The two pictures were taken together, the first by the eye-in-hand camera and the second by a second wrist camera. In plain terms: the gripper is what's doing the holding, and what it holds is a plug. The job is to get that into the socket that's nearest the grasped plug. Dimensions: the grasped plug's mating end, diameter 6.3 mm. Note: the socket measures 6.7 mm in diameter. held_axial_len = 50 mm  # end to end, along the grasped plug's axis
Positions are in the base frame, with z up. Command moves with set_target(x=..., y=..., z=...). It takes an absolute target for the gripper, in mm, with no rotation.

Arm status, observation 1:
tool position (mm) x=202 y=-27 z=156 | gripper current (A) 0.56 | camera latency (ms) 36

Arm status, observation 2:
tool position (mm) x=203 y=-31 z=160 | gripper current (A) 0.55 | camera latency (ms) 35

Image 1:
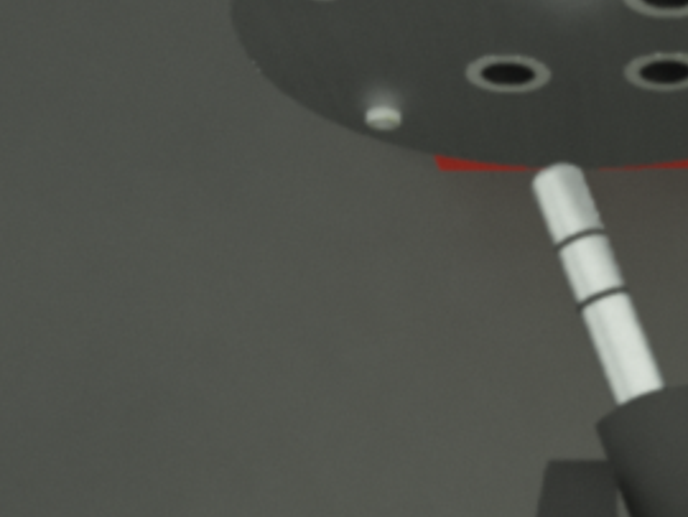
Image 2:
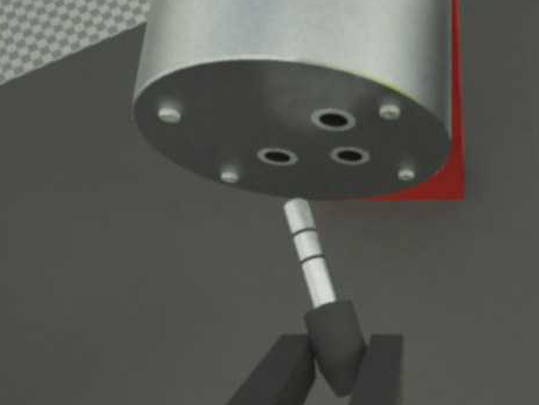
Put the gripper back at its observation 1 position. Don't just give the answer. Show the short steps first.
Now at x=203 y=-31 z=160
Move by x=-1 y=4 z=-4
x: 203 - 1 = 202
y: -31 + 4 = -27
z: 160 - 4 = 156
Final answer: set_target(x=202, y=-27, z=156)
